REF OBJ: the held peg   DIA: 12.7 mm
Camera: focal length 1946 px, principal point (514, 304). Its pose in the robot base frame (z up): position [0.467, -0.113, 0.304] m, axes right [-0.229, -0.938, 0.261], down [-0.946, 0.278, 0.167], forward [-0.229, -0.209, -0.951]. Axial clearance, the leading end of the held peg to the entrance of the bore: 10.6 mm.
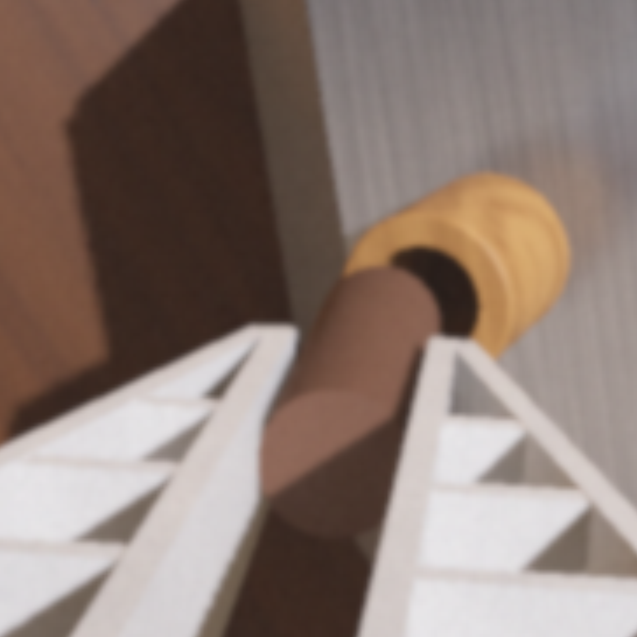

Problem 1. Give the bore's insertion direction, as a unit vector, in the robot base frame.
[-0.05, -0.52, -0.85]
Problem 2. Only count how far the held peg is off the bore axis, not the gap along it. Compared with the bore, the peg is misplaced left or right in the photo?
Left
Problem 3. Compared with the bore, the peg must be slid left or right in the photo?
Right
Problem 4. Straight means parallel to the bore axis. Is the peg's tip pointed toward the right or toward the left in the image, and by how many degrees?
Toward the left, 15.6°
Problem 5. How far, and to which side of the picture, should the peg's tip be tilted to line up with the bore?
15.6° to the right
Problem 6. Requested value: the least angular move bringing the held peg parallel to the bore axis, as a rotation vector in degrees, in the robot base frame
[-15, 3, -1]
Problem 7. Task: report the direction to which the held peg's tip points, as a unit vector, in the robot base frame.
[0.00, -0.28, -0.96]
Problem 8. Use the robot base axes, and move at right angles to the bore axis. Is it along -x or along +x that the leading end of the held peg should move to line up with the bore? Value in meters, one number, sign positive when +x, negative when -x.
-0.0004
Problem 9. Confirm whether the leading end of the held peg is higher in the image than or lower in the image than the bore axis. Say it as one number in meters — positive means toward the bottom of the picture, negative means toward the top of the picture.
-0.0001
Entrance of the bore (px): (424, 302)
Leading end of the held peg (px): (379, 324)
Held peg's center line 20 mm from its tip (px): (362, 376)
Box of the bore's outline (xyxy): [369, 245, 480, 359]
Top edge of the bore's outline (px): (423, 245)
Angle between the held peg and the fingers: 0.0°
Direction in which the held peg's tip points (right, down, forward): [0.01, -0.23, 0.97]
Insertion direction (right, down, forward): [0.28, -0.24, 0.93]
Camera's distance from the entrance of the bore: 21.4 cm
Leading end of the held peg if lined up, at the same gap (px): (391, 326)
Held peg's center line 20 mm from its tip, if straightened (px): (307, 377)
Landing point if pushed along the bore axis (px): (412, 300)
